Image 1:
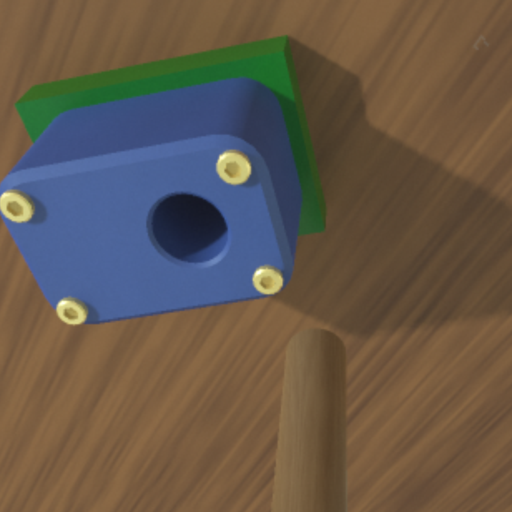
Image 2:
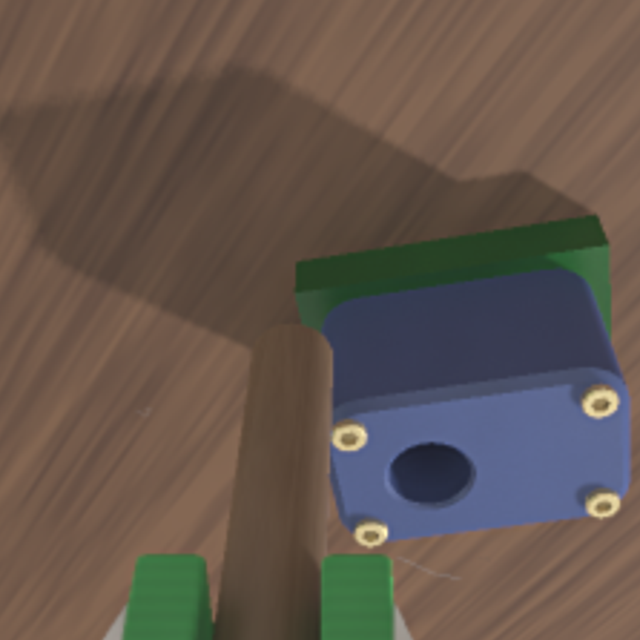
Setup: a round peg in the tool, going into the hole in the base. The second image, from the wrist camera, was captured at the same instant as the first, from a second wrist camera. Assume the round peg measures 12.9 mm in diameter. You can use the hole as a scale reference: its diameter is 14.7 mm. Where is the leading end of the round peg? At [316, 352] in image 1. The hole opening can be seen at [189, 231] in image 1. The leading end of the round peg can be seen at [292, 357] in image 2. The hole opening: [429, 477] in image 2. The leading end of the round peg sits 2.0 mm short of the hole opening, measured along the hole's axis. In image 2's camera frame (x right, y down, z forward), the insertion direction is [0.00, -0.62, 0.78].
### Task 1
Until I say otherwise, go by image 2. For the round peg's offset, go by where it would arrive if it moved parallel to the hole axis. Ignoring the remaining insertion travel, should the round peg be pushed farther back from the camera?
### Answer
Yes.
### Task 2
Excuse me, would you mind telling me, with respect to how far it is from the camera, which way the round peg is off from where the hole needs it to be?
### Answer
Too near the camera
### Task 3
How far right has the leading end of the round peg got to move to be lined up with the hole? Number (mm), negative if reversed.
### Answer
22
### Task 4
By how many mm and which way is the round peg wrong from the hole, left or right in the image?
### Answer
22 mm left
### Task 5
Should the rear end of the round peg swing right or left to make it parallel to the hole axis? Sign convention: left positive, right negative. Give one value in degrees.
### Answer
-1
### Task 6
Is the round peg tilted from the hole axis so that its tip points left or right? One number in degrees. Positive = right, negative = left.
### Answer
1
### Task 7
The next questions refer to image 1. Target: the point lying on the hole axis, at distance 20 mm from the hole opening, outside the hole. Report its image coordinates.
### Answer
[169, 287]
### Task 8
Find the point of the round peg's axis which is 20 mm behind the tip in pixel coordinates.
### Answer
[313, 414]
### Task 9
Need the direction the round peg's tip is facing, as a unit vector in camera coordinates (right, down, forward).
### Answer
[-0.02, -0.67, 0.74]
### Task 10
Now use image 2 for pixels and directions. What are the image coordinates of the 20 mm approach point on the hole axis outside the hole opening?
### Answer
[438, 560]
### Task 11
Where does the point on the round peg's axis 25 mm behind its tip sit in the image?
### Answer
[283, 462]
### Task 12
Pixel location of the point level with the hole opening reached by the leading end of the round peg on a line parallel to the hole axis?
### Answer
[292, 349]
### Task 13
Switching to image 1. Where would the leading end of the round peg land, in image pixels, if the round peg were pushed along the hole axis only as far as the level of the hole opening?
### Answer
[316, 347]
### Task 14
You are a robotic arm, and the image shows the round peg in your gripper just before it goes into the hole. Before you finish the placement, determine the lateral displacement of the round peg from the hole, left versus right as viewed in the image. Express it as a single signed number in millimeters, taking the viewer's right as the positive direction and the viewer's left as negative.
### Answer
+30 mm
